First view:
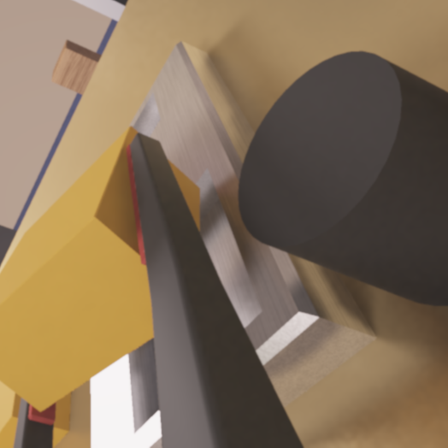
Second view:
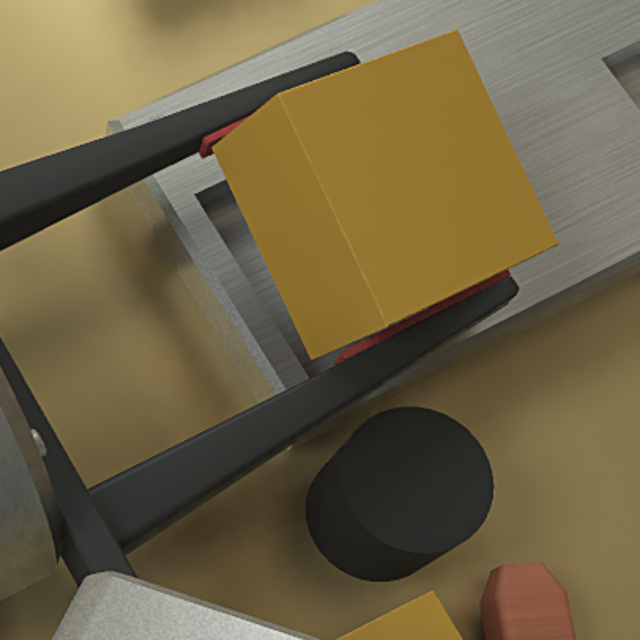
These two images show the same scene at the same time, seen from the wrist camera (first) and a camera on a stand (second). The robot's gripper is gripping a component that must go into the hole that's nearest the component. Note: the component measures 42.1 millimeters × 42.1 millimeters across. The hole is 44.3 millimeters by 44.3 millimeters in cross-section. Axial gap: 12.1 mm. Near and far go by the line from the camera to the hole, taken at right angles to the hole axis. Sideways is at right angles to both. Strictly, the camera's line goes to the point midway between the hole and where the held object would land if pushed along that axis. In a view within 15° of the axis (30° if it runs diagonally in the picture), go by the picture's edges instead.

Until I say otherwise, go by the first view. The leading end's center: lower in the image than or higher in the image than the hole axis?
Lower
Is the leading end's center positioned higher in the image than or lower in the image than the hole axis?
Lower
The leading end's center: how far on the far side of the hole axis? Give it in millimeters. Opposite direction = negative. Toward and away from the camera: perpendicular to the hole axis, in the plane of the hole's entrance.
-3
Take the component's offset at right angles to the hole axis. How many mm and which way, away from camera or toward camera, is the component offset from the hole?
3 mm toward the camera.
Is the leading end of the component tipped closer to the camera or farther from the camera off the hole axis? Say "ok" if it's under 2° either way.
ok
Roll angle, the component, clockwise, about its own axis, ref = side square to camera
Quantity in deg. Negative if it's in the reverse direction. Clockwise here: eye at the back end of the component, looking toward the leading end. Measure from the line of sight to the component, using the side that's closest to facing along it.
34.3
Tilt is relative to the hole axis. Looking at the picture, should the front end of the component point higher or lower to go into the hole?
higher
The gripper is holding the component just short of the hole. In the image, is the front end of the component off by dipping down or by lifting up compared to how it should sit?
down
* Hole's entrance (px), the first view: (172, 294)
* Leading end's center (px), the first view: (126, 292)
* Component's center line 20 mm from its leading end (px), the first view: (56, 233)
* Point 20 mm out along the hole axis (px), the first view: (93, 267)
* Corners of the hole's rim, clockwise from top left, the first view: (207, 167), (262, 311), (134, 434), (122, 284)
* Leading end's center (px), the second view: (346, 217)
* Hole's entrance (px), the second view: (348, 238)
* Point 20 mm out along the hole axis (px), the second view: (378, 186)
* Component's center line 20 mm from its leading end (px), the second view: (416, 176)
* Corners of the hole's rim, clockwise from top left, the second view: (193, 194), (382, 105), (505, 282), (310, 380)
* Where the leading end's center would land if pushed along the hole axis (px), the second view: (329, 247)
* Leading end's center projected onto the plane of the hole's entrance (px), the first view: (175, 308)
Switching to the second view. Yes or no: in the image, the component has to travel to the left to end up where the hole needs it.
No
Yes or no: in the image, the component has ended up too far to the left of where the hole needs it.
Yes
